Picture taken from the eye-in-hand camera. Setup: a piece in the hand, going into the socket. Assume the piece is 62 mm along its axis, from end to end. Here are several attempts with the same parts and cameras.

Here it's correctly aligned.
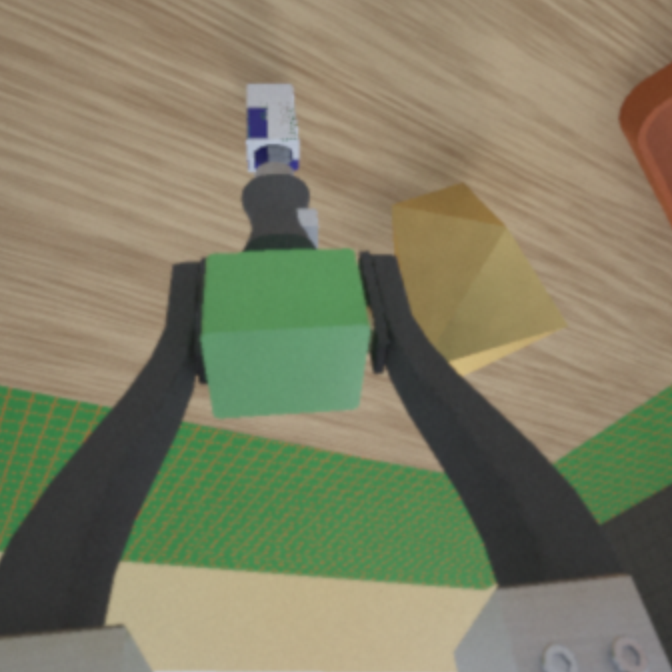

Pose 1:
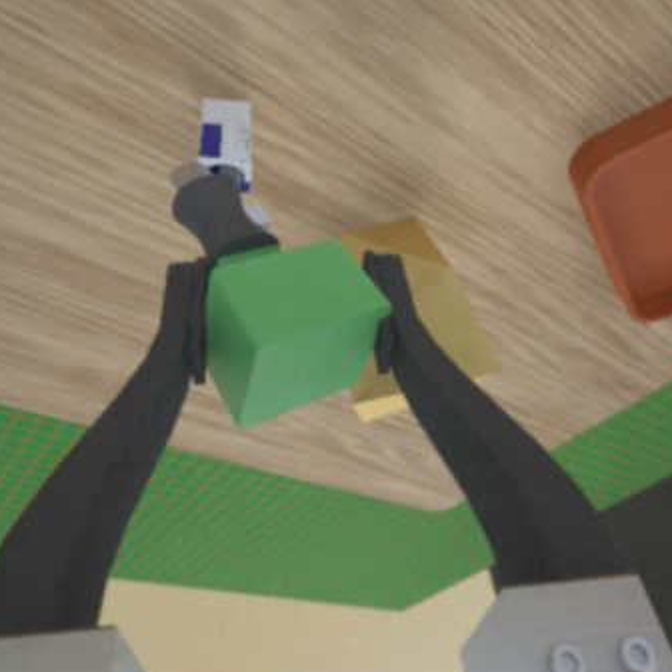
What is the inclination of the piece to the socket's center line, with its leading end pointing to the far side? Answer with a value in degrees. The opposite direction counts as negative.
-1
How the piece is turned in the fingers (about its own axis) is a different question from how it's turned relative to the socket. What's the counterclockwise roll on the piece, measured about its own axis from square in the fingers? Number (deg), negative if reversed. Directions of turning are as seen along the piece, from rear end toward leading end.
-12
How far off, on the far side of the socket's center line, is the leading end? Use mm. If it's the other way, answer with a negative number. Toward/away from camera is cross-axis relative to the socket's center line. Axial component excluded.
-3.6
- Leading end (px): [188, 173]
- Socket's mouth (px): [224, 176]

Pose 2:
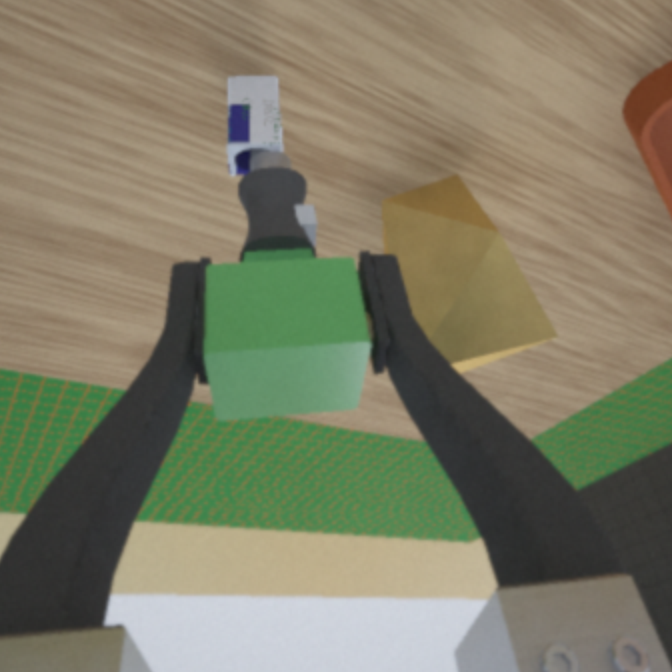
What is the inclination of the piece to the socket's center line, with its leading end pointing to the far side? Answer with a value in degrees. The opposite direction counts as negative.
-1
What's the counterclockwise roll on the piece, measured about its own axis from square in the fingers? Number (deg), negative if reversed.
0
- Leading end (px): [270, 160]
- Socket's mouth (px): [255, 160]

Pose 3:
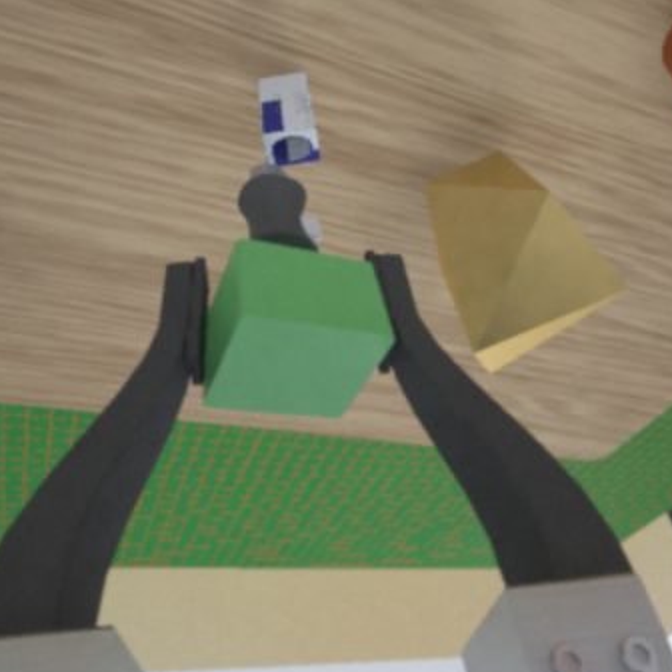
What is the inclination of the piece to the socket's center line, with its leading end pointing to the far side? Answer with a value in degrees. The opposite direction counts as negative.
0
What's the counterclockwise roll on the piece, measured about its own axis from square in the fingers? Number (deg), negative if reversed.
-19
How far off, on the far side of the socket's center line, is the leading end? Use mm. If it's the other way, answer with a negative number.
+5.0
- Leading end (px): [268, 174]
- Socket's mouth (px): [291, 148]
